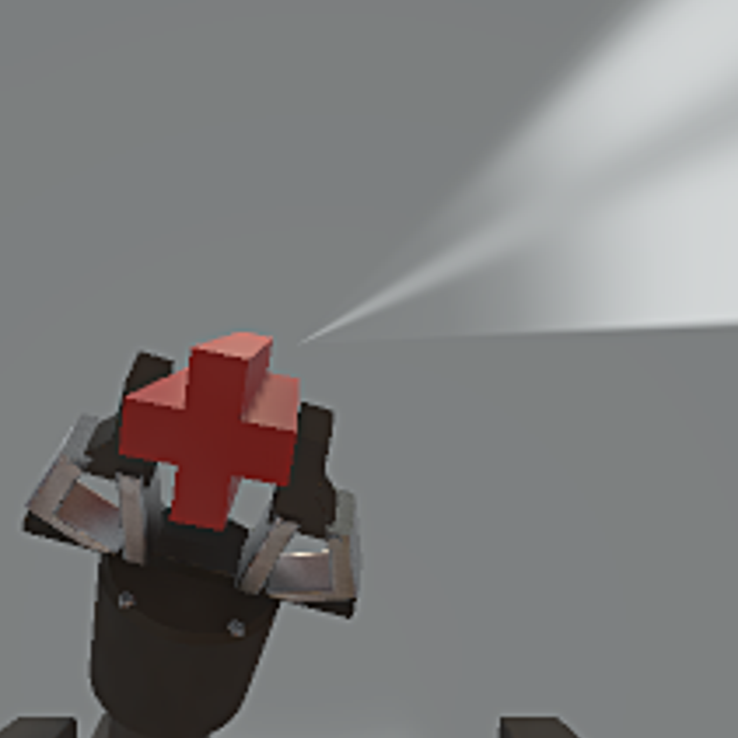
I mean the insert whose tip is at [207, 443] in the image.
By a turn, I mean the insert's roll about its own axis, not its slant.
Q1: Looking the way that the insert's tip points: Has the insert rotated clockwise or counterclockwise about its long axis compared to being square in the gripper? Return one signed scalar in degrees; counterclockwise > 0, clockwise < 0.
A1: -6
